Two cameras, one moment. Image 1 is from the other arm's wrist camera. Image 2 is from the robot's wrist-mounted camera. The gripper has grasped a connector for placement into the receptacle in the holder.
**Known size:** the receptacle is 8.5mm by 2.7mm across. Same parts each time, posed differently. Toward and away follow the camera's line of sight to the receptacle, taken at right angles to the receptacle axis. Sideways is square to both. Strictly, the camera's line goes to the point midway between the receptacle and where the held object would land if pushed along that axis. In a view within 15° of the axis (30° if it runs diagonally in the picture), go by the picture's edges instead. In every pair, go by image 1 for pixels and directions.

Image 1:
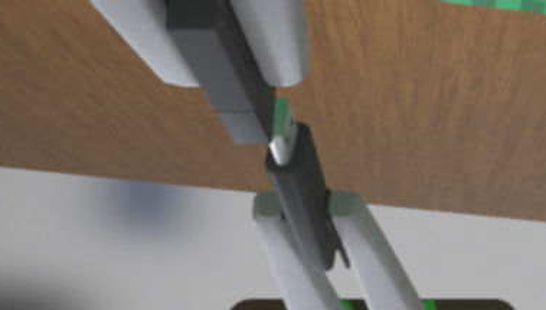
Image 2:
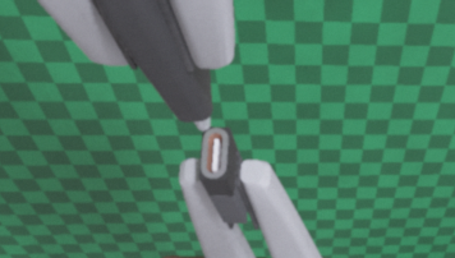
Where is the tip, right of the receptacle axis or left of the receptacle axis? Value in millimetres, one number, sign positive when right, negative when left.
+2.3
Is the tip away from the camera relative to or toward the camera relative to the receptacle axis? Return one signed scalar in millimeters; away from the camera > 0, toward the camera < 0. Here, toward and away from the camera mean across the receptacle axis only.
+3.5
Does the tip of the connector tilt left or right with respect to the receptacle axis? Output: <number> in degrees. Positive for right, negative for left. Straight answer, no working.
+4
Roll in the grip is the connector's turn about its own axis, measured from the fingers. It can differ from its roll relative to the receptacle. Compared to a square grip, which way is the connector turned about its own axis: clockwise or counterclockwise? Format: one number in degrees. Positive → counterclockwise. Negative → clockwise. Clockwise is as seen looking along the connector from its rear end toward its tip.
+6
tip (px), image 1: (277, 116)
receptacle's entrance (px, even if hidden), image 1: (255, 108)
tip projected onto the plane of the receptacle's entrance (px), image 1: (261, 82)

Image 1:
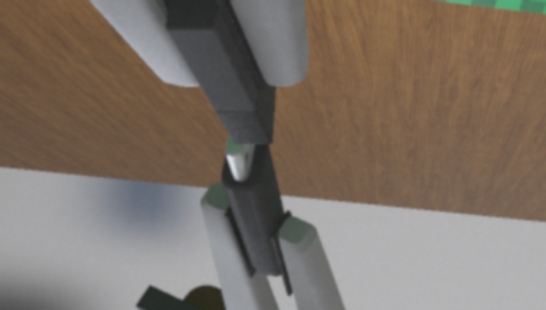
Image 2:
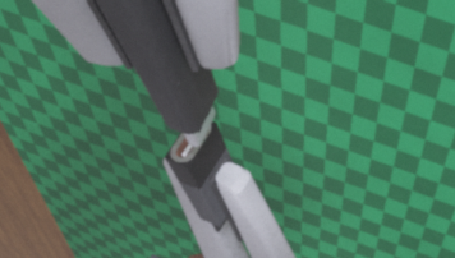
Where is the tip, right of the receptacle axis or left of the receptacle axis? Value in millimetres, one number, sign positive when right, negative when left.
-4.1
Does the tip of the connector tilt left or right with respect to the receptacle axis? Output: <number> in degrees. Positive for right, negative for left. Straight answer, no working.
+8
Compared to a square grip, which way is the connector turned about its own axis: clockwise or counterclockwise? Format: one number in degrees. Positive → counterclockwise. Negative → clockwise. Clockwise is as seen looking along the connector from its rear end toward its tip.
-20
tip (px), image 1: (236, 132)
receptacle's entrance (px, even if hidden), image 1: (255, 108)
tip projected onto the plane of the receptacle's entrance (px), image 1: (222, 108)

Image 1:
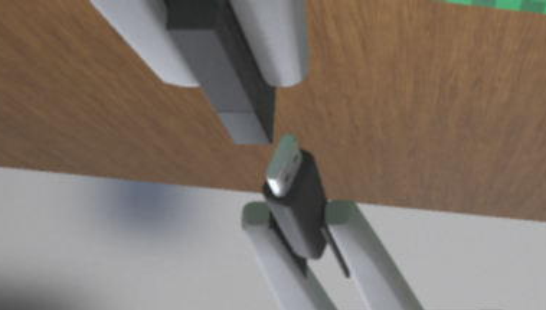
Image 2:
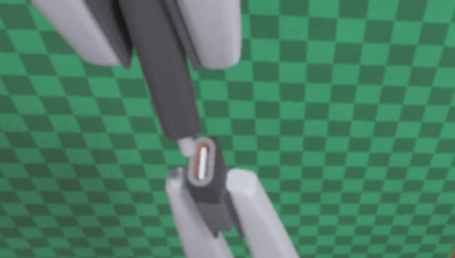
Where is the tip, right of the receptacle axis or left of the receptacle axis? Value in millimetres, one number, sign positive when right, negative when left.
+0.1
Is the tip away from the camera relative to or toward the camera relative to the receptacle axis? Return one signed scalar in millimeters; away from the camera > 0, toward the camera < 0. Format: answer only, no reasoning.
-1.6
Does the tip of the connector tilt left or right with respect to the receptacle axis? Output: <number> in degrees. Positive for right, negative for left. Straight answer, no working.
+2
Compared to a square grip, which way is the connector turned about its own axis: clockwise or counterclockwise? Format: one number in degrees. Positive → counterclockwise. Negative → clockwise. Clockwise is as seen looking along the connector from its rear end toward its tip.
+21
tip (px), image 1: (280, 156)
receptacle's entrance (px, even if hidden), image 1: (255, 108)
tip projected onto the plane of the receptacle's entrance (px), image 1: (260, 116)

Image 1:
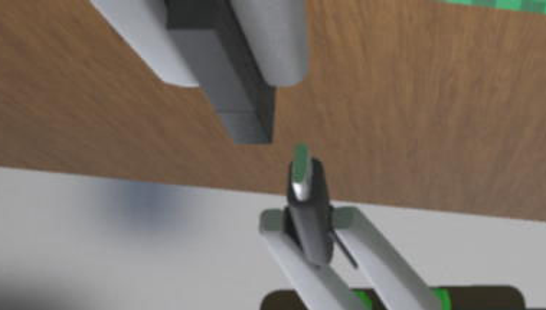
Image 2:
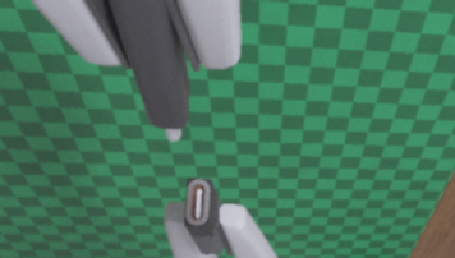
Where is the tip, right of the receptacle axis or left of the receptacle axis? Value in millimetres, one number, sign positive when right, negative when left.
+2.6
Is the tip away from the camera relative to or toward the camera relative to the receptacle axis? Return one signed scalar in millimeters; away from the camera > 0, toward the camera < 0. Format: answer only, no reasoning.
+5.2
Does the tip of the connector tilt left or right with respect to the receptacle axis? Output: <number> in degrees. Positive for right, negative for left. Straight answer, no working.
+4
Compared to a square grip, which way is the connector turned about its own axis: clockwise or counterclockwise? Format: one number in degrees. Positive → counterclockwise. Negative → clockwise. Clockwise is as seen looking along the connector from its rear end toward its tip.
+2
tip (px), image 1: (299, 163)
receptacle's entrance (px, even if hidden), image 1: (255, 108)
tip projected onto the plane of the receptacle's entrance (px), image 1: (259, 72)

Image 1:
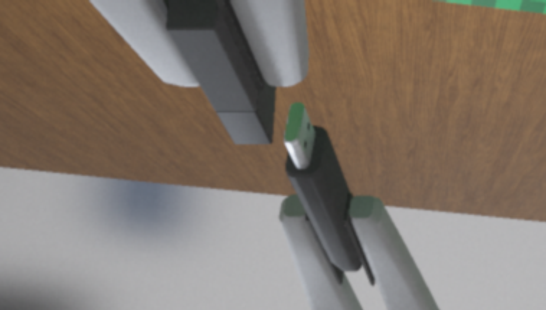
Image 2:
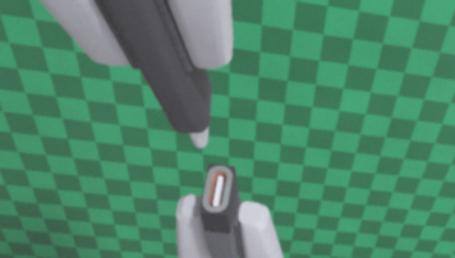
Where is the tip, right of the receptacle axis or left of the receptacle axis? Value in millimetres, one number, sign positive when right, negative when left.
+4.3
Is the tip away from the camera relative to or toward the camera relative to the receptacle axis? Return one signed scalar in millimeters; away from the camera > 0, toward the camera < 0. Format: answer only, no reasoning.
+3.7
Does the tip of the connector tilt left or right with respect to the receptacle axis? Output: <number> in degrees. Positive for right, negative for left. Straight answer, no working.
-1
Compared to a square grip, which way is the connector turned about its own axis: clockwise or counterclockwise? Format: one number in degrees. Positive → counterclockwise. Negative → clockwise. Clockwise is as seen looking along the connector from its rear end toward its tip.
0
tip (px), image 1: (293, 121)
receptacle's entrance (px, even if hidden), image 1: (255, 108)
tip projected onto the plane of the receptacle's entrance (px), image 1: (274, 76)

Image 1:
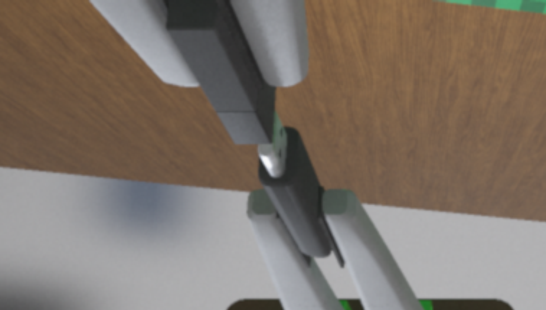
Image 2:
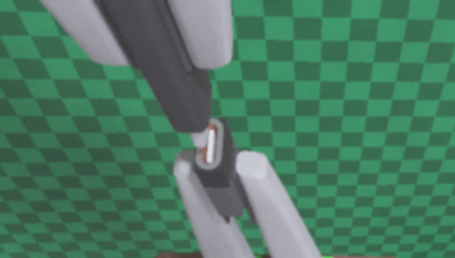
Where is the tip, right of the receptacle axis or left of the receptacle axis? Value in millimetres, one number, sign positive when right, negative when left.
0.0
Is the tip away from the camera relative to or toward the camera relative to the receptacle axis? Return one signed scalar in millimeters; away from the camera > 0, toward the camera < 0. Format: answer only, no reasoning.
0.0
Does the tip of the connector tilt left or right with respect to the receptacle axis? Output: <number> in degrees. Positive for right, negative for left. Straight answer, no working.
0
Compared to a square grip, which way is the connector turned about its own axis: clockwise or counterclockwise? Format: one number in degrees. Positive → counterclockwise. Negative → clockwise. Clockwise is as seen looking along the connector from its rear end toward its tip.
0
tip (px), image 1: (267, 131)
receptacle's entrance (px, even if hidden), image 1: (255, 108)
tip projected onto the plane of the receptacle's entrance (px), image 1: (255, 108)
